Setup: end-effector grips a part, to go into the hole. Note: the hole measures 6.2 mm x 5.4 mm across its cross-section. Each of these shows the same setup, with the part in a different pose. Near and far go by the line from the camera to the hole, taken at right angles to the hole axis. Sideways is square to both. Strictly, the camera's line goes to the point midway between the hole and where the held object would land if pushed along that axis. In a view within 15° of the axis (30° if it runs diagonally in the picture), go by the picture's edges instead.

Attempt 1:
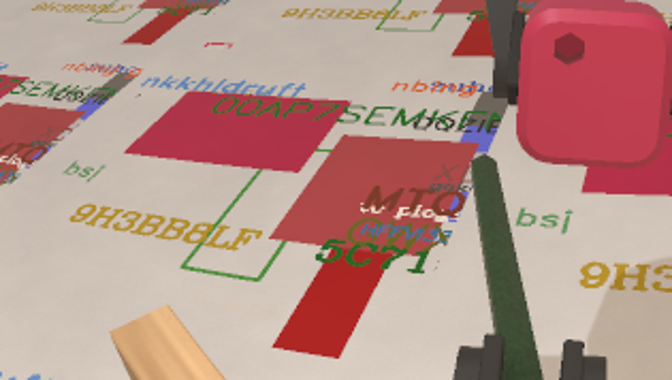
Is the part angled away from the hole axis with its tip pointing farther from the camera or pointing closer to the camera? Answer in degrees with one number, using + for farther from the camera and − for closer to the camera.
-3

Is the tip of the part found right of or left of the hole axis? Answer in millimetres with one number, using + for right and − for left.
-11.4

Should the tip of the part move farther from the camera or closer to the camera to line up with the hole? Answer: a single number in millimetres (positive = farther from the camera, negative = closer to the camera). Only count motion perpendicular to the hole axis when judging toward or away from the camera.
-24.8
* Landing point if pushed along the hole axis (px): (483, 164)

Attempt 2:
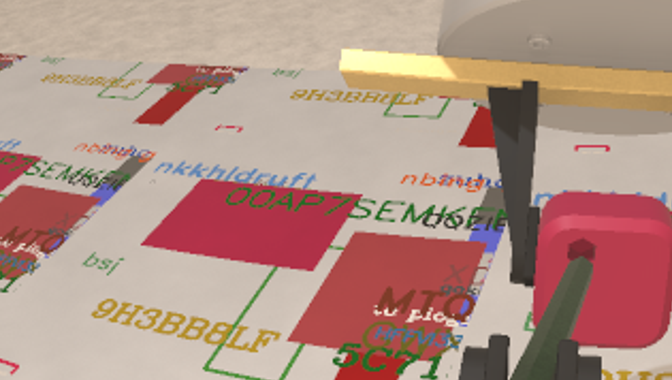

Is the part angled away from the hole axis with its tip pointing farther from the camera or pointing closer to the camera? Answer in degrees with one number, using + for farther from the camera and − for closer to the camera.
13

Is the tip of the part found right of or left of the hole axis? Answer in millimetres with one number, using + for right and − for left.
-0.2

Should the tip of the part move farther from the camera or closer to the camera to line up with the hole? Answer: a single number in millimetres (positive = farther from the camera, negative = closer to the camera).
-1.1
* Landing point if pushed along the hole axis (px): (580, 257)

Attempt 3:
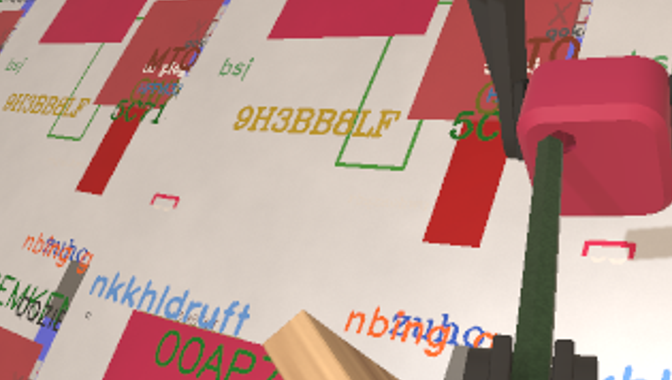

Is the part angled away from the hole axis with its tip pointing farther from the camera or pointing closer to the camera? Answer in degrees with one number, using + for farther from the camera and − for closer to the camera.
18

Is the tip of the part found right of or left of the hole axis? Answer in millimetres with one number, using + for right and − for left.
-1.7

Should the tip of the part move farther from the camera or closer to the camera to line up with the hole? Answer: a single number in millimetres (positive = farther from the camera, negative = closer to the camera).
-1.1
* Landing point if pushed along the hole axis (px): (551, 144)

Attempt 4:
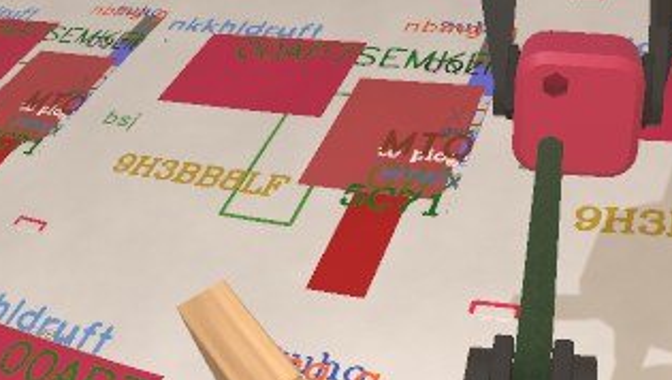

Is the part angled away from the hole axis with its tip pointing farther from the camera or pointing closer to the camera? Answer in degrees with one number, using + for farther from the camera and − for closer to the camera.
0

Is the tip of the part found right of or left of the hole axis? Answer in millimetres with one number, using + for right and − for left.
0.0

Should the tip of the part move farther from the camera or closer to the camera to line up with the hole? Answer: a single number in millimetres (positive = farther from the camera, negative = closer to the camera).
0.0
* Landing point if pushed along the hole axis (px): (555, 85)

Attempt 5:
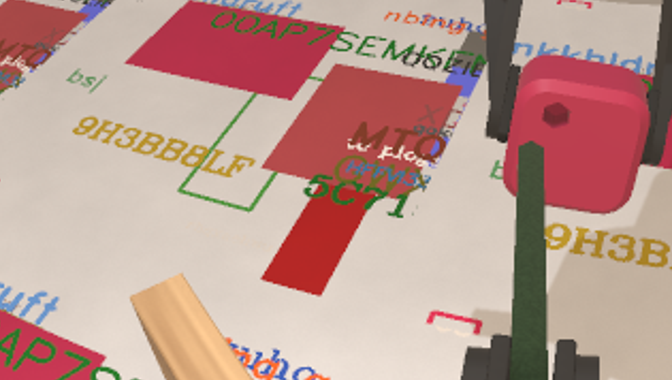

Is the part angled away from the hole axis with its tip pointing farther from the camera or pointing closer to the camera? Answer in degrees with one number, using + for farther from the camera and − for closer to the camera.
2

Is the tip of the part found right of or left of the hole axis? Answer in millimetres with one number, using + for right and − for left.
-4.2

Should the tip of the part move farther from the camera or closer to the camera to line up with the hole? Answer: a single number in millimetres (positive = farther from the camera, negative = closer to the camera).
0.4
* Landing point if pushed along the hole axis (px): (535, 111)

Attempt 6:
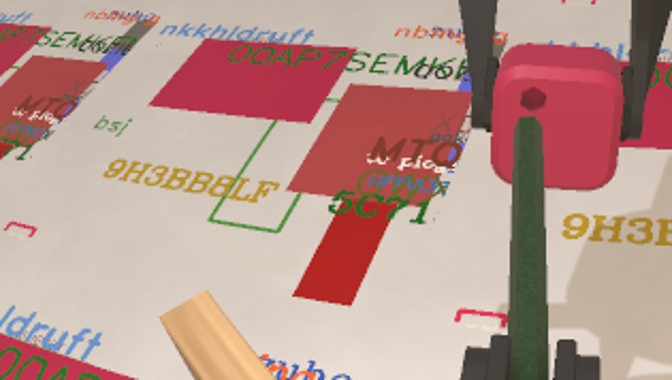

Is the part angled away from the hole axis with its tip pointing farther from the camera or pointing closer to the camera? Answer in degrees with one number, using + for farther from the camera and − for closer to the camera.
-3

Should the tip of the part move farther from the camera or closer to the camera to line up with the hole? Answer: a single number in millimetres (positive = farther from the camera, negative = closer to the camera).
6.5
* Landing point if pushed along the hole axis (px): (535, 71)

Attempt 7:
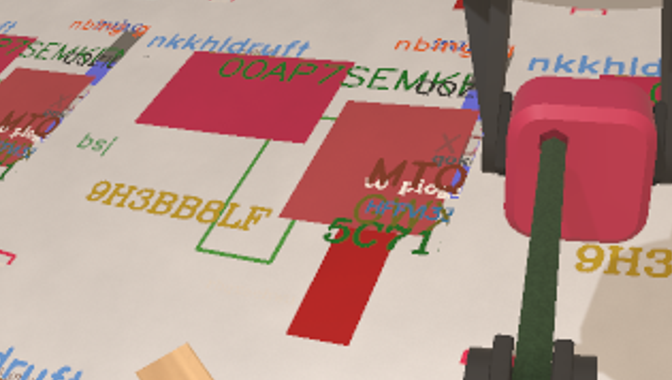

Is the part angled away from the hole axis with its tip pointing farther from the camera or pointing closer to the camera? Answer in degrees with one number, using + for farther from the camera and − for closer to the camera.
0

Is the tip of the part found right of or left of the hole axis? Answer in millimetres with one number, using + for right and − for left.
0.1

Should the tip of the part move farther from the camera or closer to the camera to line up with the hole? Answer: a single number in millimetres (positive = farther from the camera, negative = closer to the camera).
-0.4
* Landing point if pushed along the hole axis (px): (553, 145)

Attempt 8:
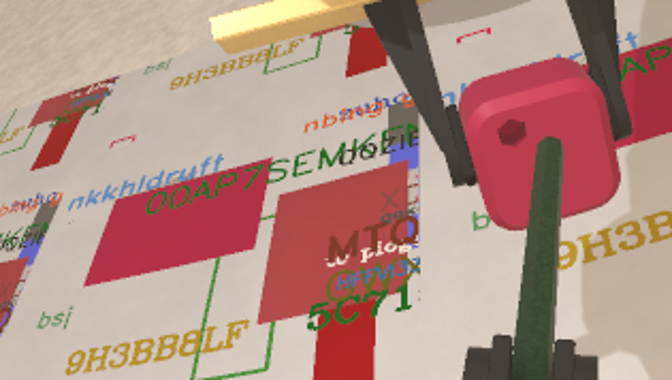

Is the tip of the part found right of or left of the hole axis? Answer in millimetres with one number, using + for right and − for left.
5.2
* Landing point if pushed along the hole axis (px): (540, 129)
